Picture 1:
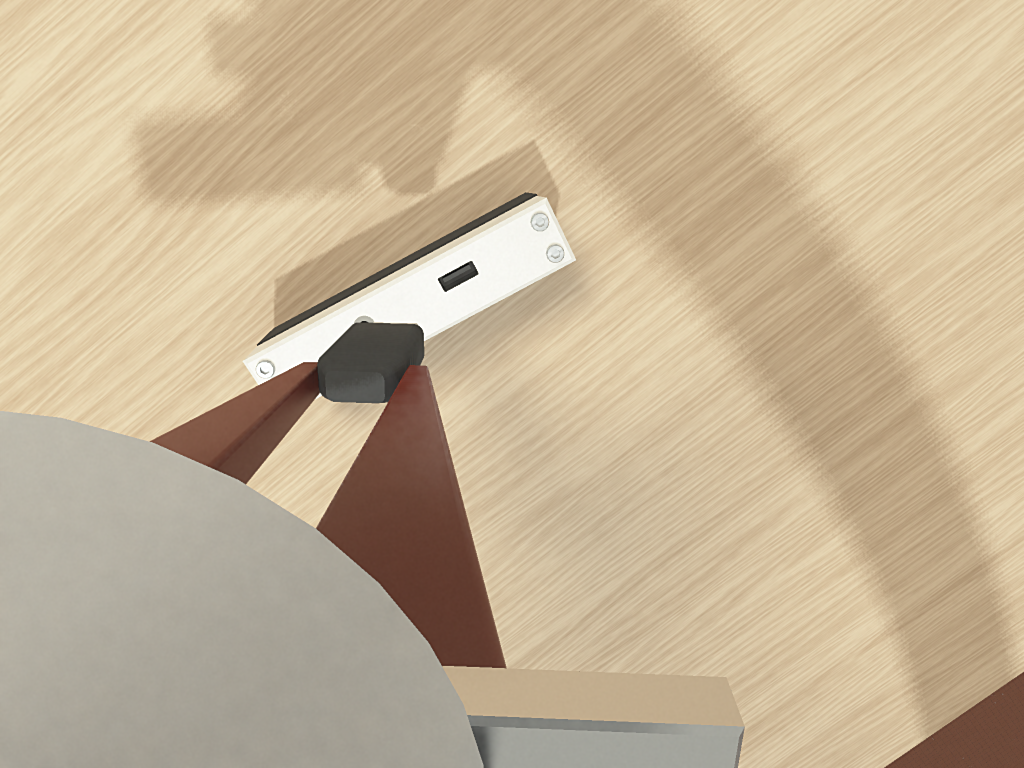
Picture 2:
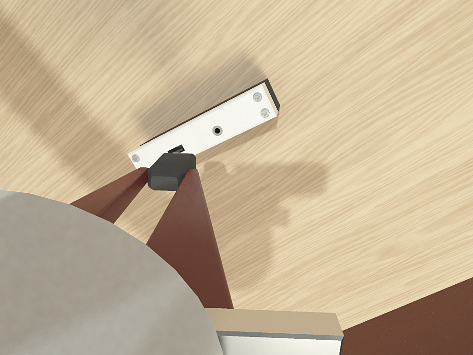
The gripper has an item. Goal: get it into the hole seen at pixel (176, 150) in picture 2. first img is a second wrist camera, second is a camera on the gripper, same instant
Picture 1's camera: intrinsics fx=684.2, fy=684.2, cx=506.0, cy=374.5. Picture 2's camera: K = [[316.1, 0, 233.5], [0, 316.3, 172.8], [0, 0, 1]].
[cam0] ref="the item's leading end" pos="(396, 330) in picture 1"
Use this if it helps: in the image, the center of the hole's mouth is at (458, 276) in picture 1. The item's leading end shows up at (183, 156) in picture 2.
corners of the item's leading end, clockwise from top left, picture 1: (373, 321), (418, 323), (418, 339), (373, 338)
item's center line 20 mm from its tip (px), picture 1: (380, 351)
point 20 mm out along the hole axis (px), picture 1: (461, 285)
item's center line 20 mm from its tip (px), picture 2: (176, 166)
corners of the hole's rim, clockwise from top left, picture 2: (167, 151), (181, 144), (185, 150), (170, 157)
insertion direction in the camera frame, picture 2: [0.17, -0.35, 0.92]
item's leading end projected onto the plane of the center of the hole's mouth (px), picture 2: (200, 139)
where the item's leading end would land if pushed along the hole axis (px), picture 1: (401, 305)
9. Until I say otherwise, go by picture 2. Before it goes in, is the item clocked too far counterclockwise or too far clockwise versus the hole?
clockwise
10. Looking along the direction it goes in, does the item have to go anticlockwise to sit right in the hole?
Yes
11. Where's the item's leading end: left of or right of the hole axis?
right
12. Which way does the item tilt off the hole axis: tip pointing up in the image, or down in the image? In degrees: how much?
2 deg down
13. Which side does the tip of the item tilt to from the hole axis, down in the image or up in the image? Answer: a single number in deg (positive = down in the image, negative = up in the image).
+2
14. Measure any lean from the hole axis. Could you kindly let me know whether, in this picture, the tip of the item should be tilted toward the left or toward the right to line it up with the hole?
The tip should be tilted toward the right.
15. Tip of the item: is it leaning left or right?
Left.
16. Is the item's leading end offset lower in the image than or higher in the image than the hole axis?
higher
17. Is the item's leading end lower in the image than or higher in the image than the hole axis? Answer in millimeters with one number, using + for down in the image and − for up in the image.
-8.9
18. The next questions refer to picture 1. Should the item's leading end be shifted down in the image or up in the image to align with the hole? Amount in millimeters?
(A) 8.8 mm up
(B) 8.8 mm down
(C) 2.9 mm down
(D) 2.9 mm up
A
